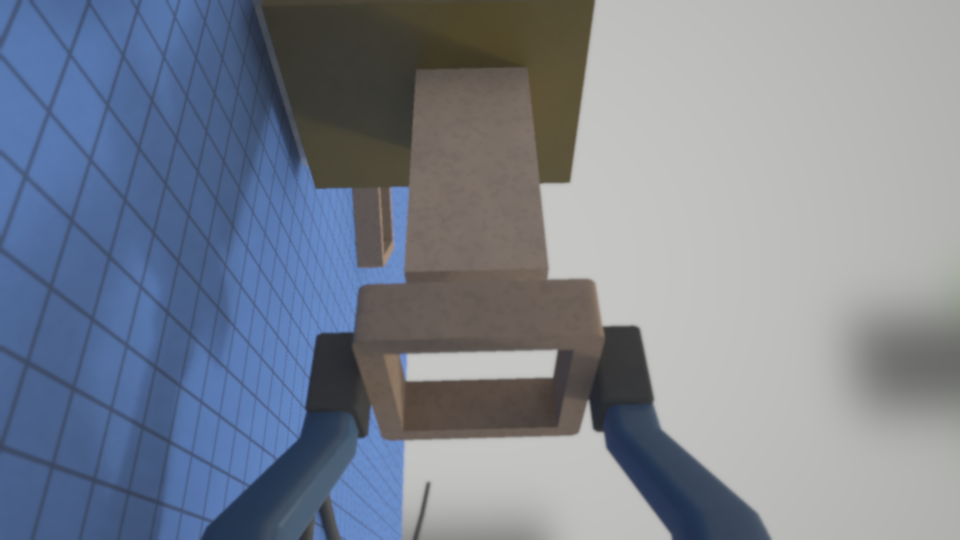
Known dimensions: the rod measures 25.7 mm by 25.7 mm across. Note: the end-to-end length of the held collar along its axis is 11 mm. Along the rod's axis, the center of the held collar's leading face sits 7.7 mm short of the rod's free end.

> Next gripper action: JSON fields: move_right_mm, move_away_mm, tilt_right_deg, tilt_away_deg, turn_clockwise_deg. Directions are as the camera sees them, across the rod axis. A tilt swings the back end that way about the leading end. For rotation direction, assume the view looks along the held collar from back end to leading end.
{"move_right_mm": 0.0, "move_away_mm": 1.3, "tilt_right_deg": 0, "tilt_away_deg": -1, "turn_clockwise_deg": 0}

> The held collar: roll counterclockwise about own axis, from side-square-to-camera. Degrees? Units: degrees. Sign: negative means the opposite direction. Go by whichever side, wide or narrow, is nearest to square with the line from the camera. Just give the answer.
-0.1
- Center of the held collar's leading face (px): (478,341)
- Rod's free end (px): (477,310)
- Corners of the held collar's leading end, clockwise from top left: (356,283), (597,276), (572,386), (386,391)
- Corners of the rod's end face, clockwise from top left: (403,271), (548,268), (539,343), (416,346)
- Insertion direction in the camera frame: [-0.02, -0.79, 0.61]
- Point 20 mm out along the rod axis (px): (479,406)
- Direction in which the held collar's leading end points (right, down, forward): [-0.02, -0.80, 0.60]
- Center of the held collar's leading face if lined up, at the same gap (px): (478,345)
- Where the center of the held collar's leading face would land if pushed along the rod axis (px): (477,306)
